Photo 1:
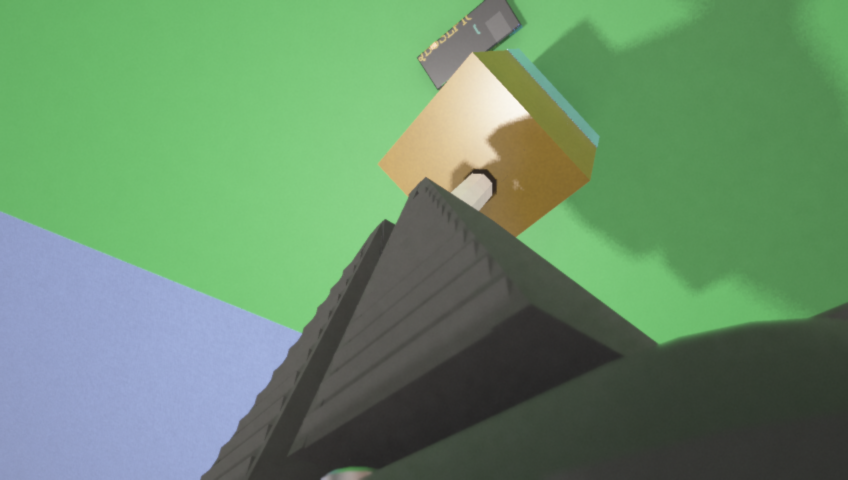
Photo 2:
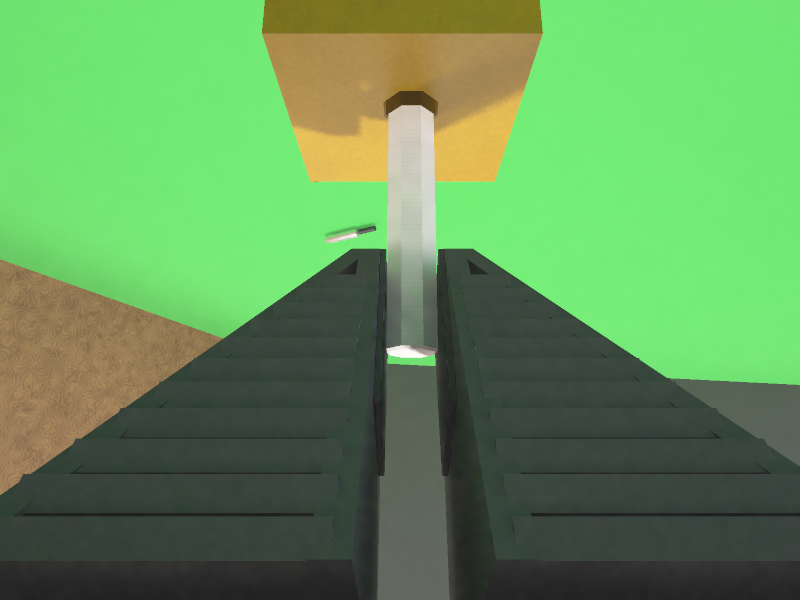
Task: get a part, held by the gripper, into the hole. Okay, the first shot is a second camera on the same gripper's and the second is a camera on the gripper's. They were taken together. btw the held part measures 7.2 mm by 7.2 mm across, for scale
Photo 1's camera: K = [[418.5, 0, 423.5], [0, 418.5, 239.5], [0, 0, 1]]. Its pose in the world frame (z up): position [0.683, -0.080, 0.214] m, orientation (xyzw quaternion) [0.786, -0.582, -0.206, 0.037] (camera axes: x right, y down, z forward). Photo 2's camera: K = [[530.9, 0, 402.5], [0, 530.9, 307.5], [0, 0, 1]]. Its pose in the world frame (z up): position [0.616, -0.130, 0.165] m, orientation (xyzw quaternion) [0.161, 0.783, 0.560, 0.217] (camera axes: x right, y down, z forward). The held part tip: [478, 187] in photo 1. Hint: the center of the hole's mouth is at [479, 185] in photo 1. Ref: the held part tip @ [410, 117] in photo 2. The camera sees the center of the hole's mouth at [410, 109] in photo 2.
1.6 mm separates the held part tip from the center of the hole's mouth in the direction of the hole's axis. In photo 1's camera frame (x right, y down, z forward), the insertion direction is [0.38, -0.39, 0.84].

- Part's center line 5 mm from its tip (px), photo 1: [472, 193]
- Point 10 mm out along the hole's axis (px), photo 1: [468, 198]
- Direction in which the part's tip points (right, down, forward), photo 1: [0.39, -0.39, 0.84]
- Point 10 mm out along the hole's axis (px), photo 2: [411, 163]
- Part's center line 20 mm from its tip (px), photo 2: [411, 230]
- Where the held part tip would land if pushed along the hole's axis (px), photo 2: [410, 109]
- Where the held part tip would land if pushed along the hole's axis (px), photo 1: [480, 185]

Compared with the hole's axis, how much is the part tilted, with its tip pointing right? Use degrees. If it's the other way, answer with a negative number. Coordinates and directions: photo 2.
0.0

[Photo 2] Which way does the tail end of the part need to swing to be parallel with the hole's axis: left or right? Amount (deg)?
0.0°
